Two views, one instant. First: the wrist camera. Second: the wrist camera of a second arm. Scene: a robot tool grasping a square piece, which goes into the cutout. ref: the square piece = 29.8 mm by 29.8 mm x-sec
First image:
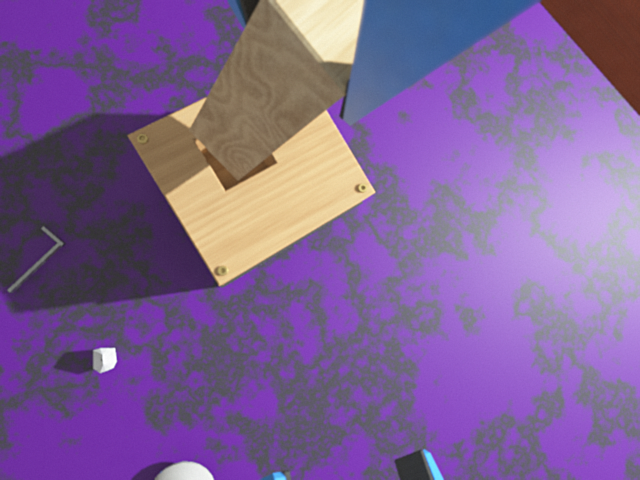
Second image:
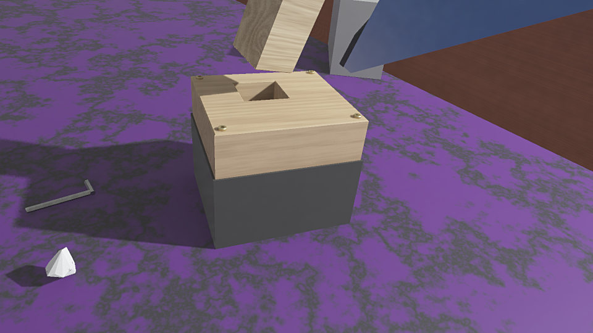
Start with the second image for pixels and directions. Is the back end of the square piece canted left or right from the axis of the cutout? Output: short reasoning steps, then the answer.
Bottom at (262, 60)
30 mm back along its center line: (279, 16)
If it were straight, that would be at (264, 12)
The difference has a component of 15.3 px right
At about 1.64 px/mm, that's 15.3 / 1.64 = 9.3 mm
Its back end leans asin(9.3 / 30) = 18° that way, so its bottom points left
Answer: Right
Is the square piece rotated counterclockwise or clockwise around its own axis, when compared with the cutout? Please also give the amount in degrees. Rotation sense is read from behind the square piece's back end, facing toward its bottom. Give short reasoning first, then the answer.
Across its bottom, its midline runs from (244, 57) to (278, 62)
Matched to the cutout, that would run from (242, 54) to (281, 65)
So it's rolled about 17° counterclockwise
Answer: Counterclockwise, 17°
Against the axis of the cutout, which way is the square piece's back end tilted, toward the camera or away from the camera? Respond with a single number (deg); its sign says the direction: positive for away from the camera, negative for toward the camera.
-3
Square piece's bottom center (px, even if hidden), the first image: (235, 136)
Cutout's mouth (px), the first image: (235, 151)
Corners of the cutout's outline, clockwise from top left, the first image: (193, 139), (246, 112), (276, 162), (225, 190)
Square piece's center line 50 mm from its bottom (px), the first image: (277, 88)
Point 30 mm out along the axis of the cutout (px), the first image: (234, 130)
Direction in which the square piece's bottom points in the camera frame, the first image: [-0.48, 0.11, 0.87]
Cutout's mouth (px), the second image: (260, 90)
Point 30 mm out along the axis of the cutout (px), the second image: (262, 46)
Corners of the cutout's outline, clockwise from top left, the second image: (233, 83), (274, 80), (288, 98), (244, 101)
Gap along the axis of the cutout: 21.2 mm
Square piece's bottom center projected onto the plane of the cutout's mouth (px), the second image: (260, 90)
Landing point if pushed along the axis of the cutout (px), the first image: (236, 150)
